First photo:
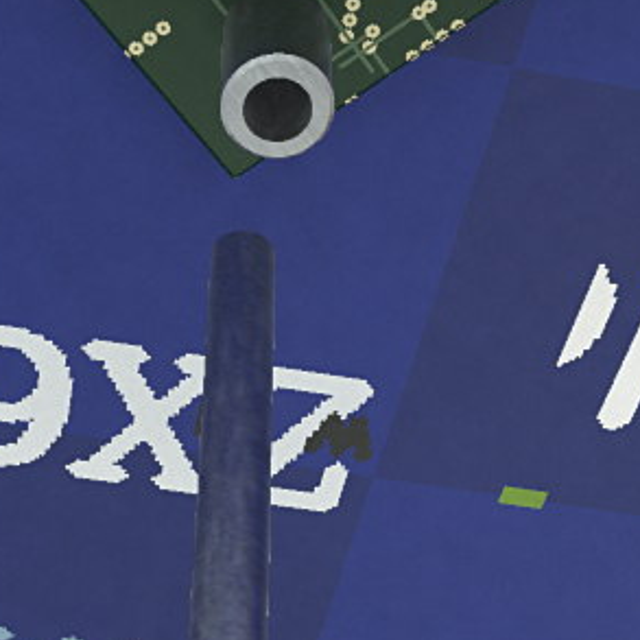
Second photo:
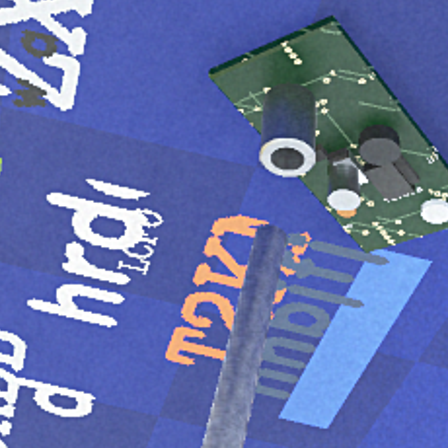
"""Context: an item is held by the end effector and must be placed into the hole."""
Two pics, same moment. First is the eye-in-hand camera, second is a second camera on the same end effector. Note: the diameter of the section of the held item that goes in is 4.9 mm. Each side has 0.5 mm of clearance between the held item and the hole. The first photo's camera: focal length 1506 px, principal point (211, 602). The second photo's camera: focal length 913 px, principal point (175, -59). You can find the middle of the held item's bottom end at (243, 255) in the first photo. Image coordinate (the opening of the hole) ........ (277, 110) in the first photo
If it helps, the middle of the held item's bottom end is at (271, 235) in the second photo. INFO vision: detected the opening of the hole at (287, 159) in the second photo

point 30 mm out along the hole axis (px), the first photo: (282, 330)
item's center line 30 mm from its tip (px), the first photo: (230, 575)
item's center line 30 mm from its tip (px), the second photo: (227, 425)
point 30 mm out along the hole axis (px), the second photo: (280, 320)
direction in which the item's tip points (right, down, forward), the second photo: [0.27, -0.54, 0.80]
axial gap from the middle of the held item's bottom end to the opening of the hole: 0.0179 m
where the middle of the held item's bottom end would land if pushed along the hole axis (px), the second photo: (276, 146)
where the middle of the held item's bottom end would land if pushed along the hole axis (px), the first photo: (244, 133)

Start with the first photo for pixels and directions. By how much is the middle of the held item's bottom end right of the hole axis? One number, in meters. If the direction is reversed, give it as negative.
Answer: -0.0028

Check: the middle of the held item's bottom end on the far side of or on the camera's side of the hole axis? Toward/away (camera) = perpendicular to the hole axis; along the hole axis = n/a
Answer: far side

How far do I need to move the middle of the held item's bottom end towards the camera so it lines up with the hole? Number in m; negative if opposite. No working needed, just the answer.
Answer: 0.0021

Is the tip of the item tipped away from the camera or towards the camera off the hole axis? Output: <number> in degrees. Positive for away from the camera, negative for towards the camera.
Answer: -8

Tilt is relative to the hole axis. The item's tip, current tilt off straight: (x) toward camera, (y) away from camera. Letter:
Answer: x
